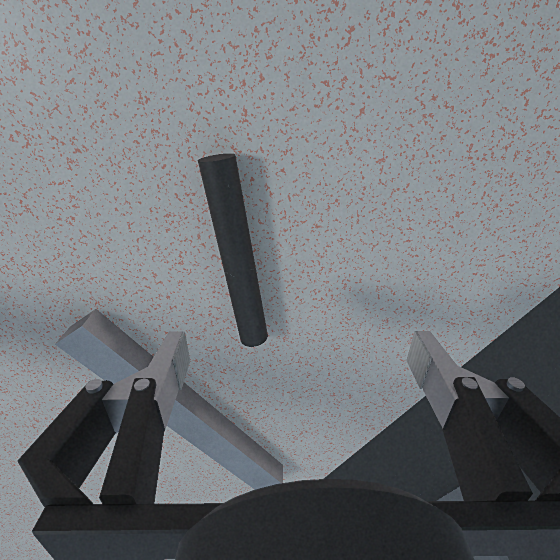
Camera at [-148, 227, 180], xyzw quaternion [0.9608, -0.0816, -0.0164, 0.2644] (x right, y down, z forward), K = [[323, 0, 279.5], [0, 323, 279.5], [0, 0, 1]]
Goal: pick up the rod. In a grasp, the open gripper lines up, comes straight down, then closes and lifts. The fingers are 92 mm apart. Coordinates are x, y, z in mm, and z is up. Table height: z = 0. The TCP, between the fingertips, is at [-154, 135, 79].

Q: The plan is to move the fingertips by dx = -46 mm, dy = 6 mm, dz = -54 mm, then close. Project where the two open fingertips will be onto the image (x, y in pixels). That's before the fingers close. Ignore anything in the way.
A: [126, 282] and [291, 282]

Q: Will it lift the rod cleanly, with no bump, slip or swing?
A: No.
